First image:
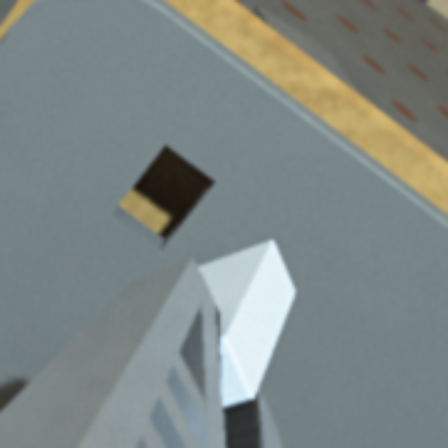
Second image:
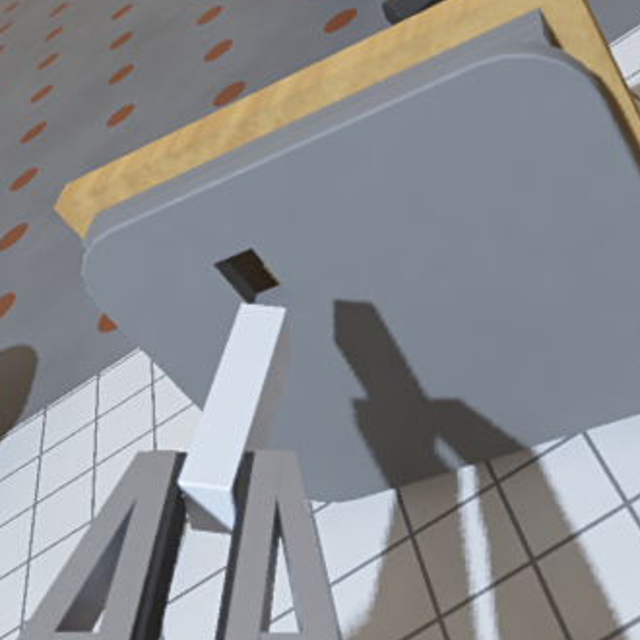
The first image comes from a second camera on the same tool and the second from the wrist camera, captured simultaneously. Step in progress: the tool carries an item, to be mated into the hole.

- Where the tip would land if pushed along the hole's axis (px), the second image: [287, 235]
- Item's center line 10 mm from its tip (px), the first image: [224, 313]
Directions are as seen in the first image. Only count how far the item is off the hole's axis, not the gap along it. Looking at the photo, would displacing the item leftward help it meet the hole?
Yes
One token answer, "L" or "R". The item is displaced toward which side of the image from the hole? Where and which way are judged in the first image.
R
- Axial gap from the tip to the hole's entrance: 20 mm
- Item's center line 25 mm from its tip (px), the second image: [215, 491]
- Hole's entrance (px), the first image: [163, 198]
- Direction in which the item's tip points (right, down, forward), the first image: [0.17, -0.20, 0.96]
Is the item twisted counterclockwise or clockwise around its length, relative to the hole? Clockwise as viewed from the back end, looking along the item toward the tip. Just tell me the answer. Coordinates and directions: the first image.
Clockwise
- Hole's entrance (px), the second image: [252, 279]
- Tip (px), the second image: [267, 329]
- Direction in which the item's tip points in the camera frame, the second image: [0.14, -0.64, 0.76]
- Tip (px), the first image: [241, 280]
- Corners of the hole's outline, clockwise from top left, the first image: [165, 144], [215, 181], [160, 250], [111, 214]
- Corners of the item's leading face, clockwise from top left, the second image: [242, 302], [286, 306], [291, 355], [249, 351]
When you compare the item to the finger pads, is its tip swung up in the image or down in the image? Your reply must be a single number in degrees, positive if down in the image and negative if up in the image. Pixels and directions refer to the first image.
8
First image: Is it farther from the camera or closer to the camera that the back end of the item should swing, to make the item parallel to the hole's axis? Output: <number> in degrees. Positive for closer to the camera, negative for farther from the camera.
-2
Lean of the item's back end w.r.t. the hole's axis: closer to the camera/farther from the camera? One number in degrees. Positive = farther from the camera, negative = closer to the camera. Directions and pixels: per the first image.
-2
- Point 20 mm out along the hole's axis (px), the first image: [135, 260]
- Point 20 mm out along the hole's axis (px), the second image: [228, 376]
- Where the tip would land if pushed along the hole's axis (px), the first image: [256, 215]
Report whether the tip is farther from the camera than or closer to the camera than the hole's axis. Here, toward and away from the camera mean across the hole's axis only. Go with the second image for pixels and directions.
Closer
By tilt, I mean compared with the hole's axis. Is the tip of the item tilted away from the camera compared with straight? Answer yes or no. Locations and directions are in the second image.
no
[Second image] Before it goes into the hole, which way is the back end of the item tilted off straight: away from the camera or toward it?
The back end is tilted 4° away from the camera.
